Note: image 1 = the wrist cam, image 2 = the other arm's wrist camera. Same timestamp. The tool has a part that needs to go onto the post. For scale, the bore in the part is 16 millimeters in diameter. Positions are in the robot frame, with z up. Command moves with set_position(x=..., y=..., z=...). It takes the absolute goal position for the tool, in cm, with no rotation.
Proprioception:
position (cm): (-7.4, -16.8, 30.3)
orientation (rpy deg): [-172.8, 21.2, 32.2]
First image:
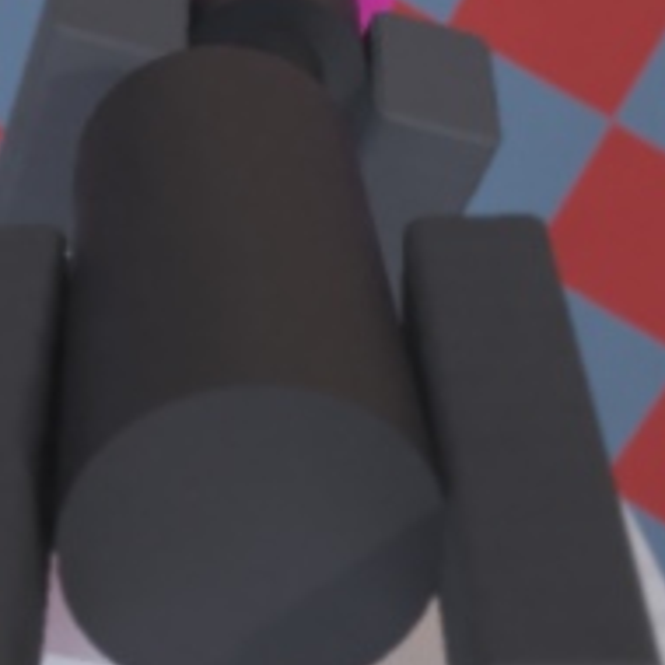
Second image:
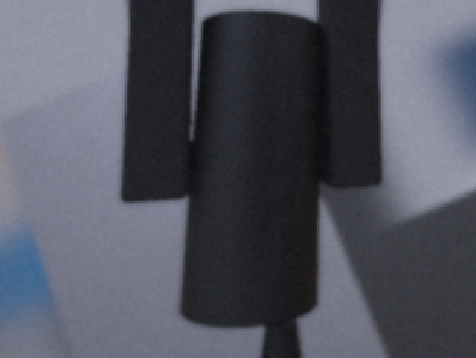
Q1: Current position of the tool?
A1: (-7.4, -16.8, 30.3)
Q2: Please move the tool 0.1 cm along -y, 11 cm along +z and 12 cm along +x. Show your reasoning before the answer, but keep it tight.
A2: Now at (-7.4, -16.8, 30.3)
Move by (12.0, -0.1, 11.0)
x: -7.4 + 12.0 = 4.6
y: -16.8 - 0.1 = -16.9
z: 30.3 + 11.0 = 41.3
Final answer: set_position(x=4.6, y=-16.9, z=41.3)
